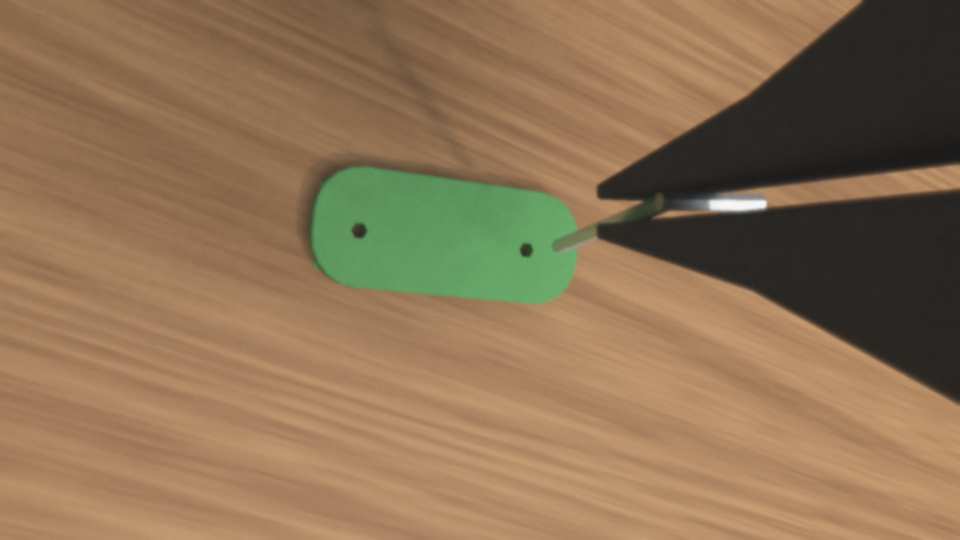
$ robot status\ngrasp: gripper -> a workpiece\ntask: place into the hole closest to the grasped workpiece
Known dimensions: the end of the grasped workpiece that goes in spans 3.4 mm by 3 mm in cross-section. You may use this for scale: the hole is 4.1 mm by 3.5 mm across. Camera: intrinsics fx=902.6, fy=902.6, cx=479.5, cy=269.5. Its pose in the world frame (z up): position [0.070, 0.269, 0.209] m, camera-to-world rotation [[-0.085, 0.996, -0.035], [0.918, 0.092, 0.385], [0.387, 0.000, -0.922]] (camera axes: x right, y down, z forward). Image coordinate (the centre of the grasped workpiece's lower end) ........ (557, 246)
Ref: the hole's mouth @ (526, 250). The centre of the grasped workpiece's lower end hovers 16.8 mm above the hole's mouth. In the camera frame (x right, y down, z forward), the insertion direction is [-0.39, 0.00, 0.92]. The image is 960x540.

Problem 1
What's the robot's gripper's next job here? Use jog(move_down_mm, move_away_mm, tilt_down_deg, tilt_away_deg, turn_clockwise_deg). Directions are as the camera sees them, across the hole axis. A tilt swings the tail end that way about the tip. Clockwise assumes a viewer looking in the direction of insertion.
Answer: jog(0.5, 0.0, 7, 6, 6)

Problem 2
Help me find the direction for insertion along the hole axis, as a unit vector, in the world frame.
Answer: [0.00, 0.00, -1.00]

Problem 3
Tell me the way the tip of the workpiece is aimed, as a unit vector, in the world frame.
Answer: [0.11, 0.12, -0.99]

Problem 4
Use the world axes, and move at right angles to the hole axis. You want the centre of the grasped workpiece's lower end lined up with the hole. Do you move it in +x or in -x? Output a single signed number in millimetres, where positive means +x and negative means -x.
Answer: 0
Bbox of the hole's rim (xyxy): [519, 242, 533, 257]
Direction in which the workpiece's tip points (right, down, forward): [-0.28, 0.12, 0.95]
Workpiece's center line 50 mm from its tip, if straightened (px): (684, 240)
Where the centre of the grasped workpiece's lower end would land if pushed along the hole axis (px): (526, 248)
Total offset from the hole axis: 0 mm
